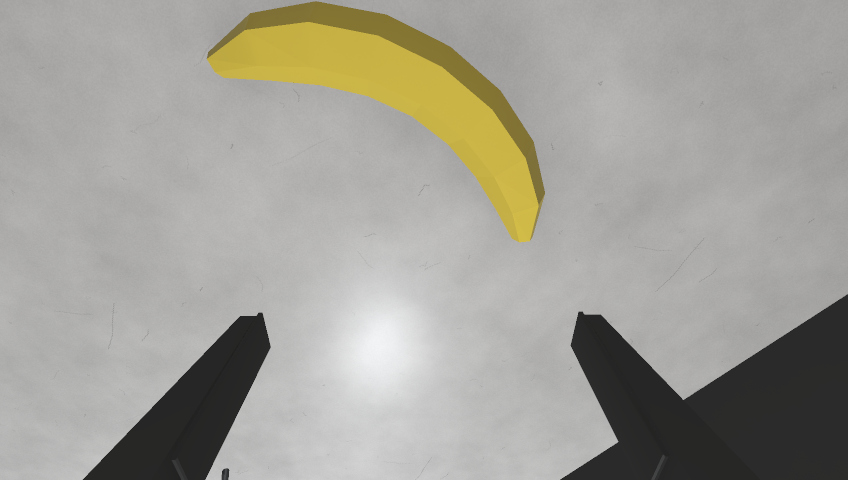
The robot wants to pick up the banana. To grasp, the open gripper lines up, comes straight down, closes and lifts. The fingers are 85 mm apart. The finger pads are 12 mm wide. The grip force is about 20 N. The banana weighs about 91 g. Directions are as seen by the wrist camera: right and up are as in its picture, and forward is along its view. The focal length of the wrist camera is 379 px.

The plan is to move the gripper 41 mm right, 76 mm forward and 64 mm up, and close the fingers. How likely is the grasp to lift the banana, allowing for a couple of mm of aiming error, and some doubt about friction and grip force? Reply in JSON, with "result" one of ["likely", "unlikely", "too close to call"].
{"result": "too close to call"}

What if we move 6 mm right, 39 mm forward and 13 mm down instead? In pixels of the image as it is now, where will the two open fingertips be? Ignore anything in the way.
(326, 338) and (550, 337)

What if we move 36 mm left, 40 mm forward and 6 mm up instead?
(215, 288) and (438, 287)

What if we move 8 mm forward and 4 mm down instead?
(278, 338) and (563, 337)

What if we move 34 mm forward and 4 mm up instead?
(305, 295) and (537, 294)

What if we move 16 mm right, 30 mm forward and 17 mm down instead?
(346, 356) and (585, 355)
